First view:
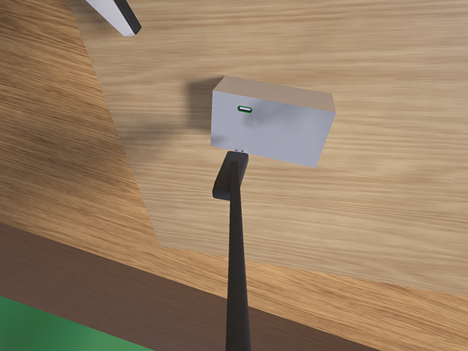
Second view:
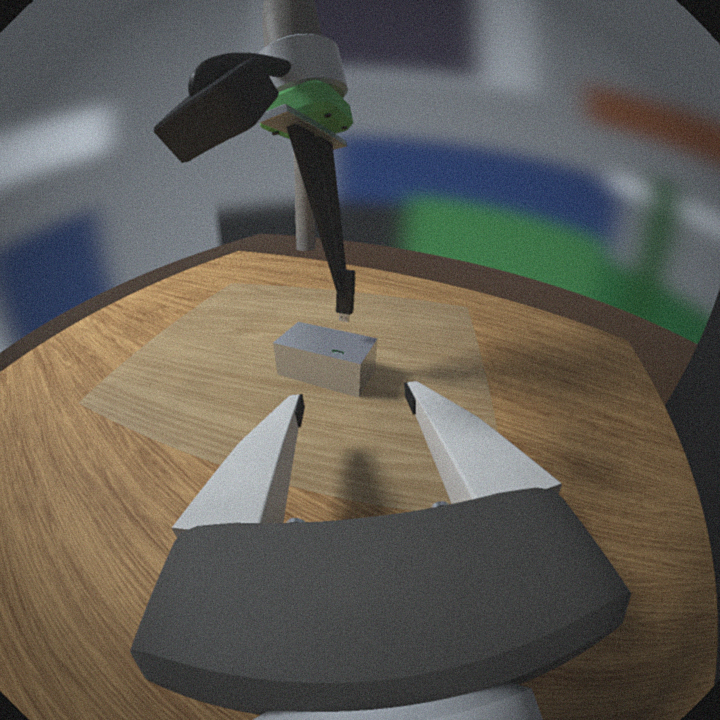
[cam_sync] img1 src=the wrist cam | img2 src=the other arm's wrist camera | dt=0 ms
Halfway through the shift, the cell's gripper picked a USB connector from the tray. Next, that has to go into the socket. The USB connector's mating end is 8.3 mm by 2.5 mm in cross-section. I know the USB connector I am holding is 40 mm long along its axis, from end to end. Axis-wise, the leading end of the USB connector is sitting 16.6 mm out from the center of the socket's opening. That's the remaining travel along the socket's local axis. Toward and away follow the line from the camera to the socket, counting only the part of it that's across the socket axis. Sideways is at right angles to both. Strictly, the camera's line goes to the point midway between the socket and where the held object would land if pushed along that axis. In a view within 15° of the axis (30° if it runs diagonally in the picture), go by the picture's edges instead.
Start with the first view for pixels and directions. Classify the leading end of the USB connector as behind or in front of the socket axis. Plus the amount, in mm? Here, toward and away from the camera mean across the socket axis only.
17 mm behind

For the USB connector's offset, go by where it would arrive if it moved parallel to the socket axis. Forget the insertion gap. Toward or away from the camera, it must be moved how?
Toward the camera

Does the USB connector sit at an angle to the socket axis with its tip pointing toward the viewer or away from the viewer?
toward

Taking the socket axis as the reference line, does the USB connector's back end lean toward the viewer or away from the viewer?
away
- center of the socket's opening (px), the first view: (244, 109)
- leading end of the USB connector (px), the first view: (240, 149)
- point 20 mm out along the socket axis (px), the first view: (237, 123)
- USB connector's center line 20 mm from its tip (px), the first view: (232, 170)
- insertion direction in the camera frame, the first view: [0.23, -0.59, 0.77]
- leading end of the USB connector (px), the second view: (344, 321)
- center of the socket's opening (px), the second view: (337, 351)
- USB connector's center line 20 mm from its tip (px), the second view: (345, 296)
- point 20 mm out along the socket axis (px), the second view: (337, 328)
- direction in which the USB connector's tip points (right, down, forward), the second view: [-0.06, 0.87, 0.49]
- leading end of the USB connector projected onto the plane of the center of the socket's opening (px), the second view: (343, 339)
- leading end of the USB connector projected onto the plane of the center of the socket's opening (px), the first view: (245, 136)

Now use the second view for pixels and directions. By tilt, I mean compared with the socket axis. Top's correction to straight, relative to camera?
5° toward the camera.
